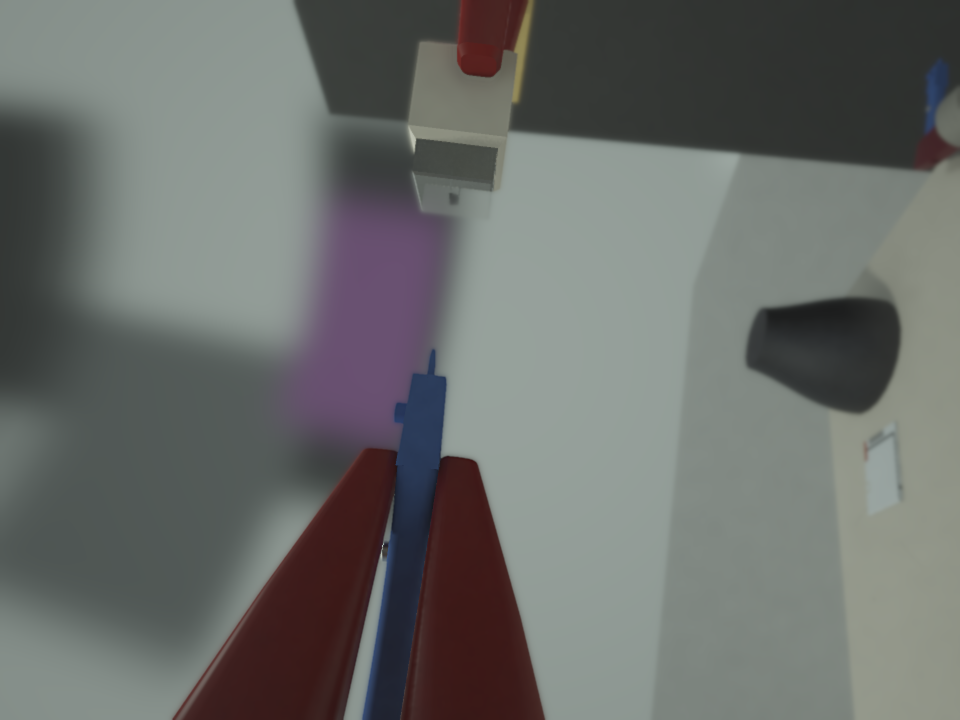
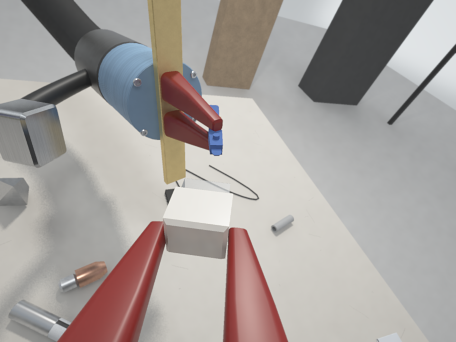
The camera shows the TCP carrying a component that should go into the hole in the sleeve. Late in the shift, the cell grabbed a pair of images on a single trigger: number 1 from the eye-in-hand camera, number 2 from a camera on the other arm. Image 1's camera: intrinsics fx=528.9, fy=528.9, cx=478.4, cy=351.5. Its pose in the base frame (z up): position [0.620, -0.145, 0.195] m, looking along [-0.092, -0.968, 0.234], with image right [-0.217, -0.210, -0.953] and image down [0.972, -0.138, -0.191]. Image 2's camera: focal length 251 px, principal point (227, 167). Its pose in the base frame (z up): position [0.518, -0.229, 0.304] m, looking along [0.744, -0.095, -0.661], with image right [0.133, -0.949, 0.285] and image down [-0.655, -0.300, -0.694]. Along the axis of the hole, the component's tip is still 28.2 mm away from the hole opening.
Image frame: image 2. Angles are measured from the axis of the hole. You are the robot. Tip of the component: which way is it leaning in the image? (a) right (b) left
a
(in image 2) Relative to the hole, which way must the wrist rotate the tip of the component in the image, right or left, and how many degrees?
Left, 10 degrees
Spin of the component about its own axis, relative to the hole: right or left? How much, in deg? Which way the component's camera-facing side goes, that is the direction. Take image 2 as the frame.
0°
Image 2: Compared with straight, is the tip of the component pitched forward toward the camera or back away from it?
The tip is pitched forward toward the camera.
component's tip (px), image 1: (434, 350)
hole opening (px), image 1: (453, 199)
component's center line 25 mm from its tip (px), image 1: (415, 495)
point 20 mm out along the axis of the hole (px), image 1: (439, 305)
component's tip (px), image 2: (216, 155)
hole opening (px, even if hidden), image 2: (207, 193)
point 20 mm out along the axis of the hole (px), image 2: (214, 164)
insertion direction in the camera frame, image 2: [-0.10, 0.58, -0.81]
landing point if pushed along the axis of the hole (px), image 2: (207, 193)
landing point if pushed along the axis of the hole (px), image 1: (453, 199)
